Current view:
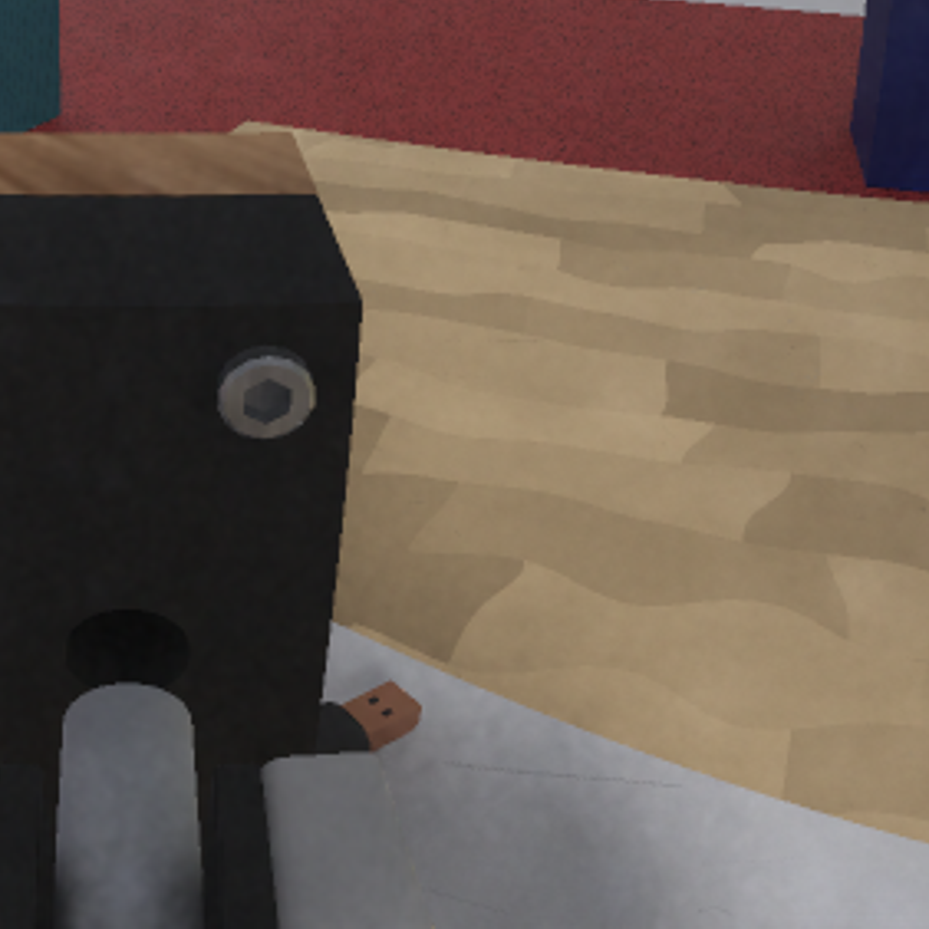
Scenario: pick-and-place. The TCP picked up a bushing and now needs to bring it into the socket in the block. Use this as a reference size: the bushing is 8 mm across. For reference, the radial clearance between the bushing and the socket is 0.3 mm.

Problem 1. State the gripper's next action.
It's lined up and straight, so push it straight in.
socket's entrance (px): (127, 653)
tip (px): (127, 725)
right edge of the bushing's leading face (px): (191, 724)
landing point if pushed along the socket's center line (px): (127, 653)
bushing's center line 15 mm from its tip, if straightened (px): (127, 913)
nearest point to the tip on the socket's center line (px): (127, 726)
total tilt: 0°
